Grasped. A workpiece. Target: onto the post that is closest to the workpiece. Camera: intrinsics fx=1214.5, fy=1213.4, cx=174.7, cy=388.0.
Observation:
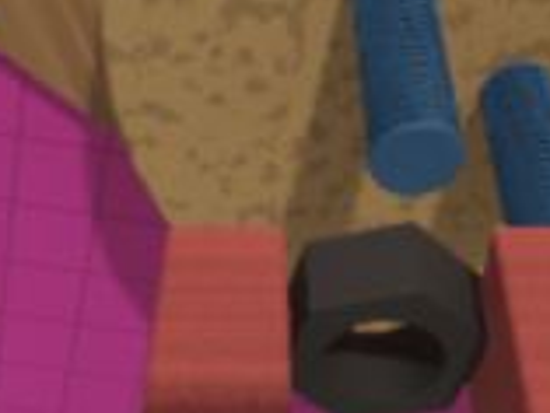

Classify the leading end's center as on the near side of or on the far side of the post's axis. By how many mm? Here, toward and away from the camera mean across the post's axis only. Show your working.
Leading end at (375, 291), post at (416, 162)
Gap along the axis ≈ 20.4 mm
Pushed straight on, it lands at (361, 144)
Its miss has a component of 26.6 px to the near side
Scale that way ≈ 7.6 px/mm
Offset = 26.6 / 7.6 = 3.5 mm
Final answer: Near side, 3.5 mm

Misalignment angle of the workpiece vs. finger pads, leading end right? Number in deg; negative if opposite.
0

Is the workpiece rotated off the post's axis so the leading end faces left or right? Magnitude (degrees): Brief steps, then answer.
Leading end at (375, 291)
10 mm back along its center line: (383, 377)
If it were straight, that would be at (383, 377)
The difference has a component of 0.0 px right
At about 11.97 px/mm, that's 0.0 / 11.97 = 0.0 mm
Its back end leans asin(0.0 / 10) = 0° that way
Final answer: 0 deg

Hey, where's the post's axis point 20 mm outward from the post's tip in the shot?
(436, 306)

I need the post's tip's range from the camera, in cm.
12.8 cm

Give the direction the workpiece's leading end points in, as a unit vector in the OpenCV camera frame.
[0.03, -0.78, 0.63]

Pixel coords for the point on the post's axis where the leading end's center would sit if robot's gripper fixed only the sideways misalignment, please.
(437, 310)
